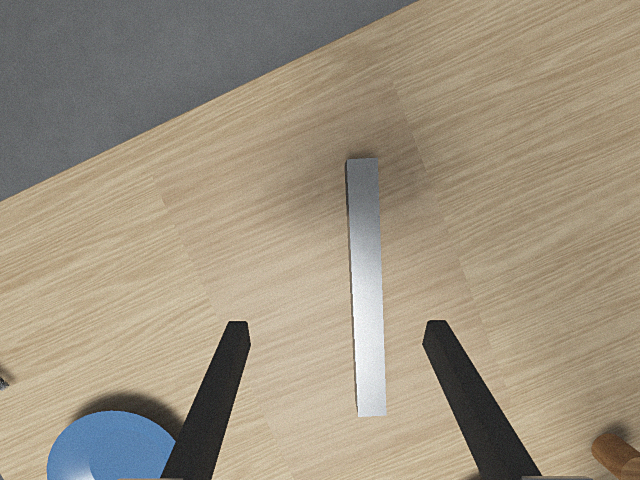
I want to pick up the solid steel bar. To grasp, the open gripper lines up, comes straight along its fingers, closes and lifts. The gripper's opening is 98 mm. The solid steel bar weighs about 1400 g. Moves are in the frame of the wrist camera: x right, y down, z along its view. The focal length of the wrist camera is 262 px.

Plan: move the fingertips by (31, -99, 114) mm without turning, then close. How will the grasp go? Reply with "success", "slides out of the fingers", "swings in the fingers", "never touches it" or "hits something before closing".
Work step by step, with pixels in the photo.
Open fingertips: (311, 192) and (409, 192)
Their height above the table: 15 mm
Way in: clear.
The fingers overlap it by 12 mm from their tips.
Width at the pads: 30 mm
Once gripped, the pads press on it head-on.
Weight: about 1400 g
Center of mass: (365, 290)
That's more twist than the pads can resist.
Answer: swings in the fingers

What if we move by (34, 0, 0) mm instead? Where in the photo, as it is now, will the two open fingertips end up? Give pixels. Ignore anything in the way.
(309, 331) and (483, 331)

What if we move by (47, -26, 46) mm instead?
(330, 275) and (463, 275)

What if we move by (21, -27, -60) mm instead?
(265, 314) and (555, 313)

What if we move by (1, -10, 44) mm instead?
(267, 297) and (400, 296)
